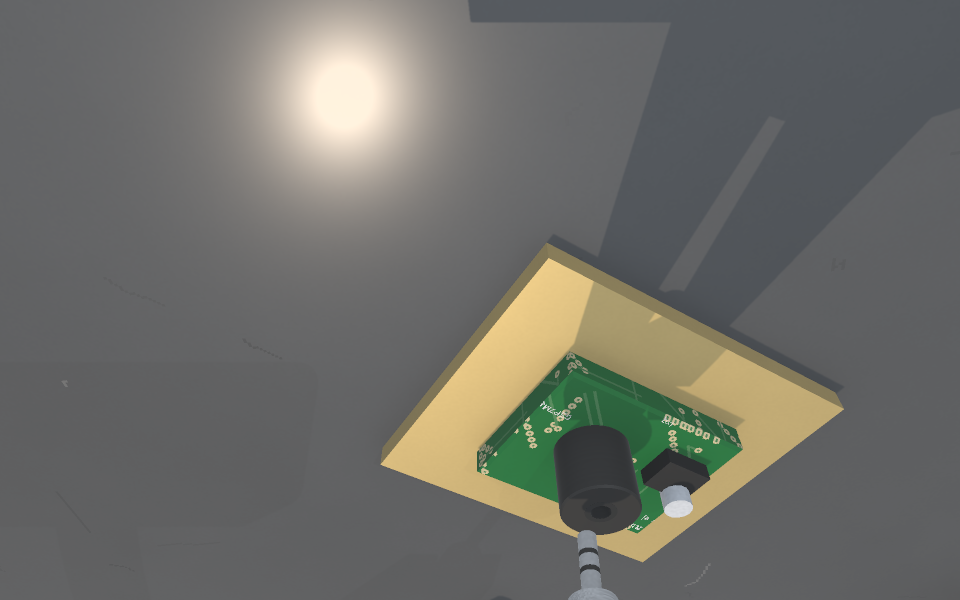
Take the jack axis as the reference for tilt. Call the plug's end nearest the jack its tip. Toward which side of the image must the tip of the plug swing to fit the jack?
Left

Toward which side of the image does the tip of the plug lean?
Right

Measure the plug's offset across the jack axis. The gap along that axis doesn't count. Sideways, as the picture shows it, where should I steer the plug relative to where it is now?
Further right

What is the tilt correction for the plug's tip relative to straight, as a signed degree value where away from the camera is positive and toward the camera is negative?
-3°
